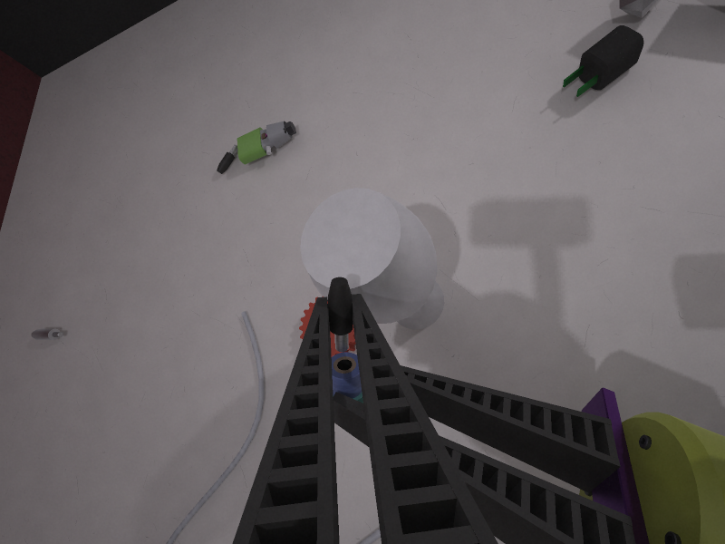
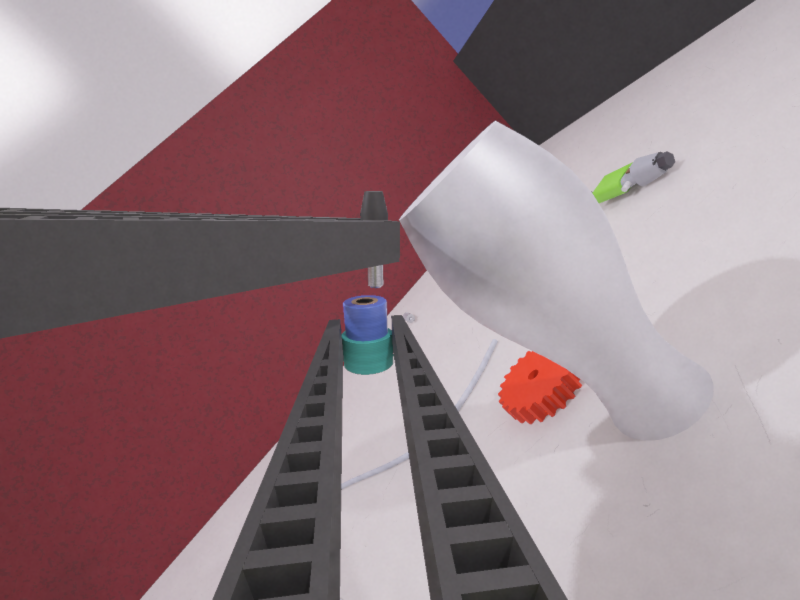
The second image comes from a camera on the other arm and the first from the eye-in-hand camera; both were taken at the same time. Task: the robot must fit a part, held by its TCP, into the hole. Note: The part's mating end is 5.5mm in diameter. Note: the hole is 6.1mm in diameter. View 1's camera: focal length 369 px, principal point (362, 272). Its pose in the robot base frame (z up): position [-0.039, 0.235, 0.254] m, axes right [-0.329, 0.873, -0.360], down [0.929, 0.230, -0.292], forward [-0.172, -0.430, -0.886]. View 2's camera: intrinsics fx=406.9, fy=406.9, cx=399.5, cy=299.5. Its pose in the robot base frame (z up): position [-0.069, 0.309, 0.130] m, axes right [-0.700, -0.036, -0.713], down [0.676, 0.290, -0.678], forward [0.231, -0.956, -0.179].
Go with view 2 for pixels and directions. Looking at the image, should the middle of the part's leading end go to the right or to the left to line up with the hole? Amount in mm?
4.1 mm left
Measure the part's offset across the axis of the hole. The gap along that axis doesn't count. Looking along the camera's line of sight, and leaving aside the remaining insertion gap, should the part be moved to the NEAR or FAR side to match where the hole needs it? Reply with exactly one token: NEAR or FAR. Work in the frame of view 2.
NEAR
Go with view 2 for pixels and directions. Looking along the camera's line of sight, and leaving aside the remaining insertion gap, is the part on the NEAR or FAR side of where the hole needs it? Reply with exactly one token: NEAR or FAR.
FAR
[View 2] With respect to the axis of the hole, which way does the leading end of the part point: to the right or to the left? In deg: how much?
2° left
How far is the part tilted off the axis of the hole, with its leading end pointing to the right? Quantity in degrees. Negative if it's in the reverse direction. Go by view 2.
-2
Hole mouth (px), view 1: (344, 364)
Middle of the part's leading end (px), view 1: (342, 348)
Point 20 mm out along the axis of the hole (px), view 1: (341, 326)
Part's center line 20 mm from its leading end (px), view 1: (340, 309)
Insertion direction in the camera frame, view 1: [0.04, 0.85, 0.53]
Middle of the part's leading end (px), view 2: (375, 286)
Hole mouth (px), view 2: (364, 301)
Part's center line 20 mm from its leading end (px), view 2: (374, 229)
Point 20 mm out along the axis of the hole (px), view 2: (360, 243)
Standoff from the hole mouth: 4.2 mm
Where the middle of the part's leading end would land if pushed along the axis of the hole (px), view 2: (376, 298)
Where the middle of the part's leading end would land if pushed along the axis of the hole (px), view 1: (342, 356)
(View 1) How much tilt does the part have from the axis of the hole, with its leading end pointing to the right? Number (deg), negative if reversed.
-2
